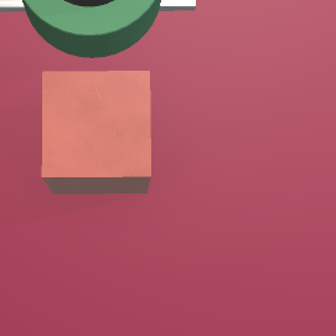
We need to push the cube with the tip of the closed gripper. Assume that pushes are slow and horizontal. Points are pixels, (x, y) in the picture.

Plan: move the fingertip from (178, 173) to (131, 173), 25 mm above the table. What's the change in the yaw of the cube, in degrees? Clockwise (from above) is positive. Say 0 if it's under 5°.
16

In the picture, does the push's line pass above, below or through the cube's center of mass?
Below it

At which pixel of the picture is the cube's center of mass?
(98, 136)

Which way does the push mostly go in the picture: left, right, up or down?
left
